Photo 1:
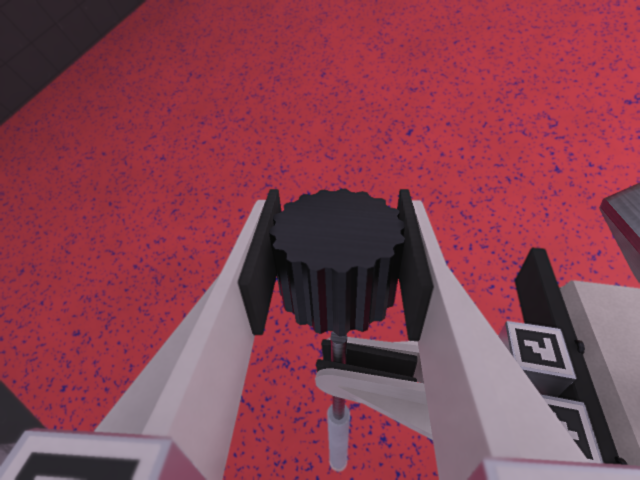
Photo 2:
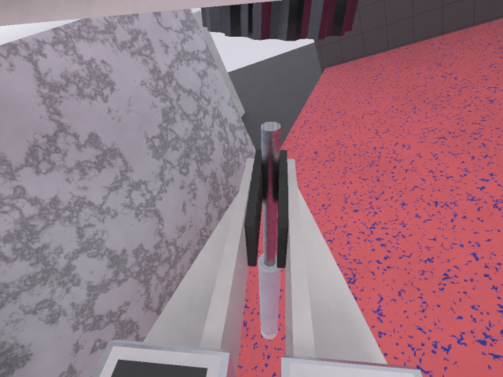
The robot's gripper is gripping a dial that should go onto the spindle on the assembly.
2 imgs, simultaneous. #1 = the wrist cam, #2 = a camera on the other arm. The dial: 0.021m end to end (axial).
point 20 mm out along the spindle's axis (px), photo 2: (271, 45)
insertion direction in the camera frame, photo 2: [0.04, 0.75, 0.66]
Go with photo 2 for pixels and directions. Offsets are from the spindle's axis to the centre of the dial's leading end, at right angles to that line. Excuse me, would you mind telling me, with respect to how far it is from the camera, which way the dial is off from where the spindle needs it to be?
Too far from the camera
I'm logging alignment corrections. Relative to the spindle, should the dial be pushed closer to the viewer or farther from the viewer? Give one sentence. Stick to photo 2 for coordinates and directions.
It should be pushed closer to the viewer.
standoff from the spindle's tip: 23.8 mm
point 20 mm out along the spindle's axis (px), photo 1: (339, 298)
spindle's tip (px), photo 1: (338, 336)
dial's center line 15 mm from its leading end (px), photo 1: (337, 244)
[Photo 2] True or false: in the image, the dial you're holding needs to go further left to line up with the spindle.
True
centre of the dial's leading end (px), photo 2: (276, 24)
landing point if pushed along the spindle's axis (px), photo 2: (274, 125)
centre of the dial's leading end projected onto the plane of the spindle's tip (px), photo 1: (337, 333)
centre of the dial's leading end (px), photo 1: (337, 286)
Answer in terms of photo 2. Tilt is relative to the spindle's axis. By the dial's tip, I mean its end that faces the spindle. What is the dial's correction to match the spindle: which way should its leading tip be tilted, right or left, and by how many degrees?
Right, 3 degrees
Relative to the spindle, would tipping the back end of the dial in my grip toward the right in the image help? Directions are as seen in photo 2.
No
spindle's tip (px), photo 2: (270, 126)
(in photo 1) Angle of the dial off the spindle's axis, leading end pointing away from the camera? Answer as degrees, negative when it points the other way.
-3
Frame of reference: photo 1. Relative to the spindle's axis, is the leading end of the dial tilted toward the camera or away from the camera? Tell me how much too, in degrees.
3° toward
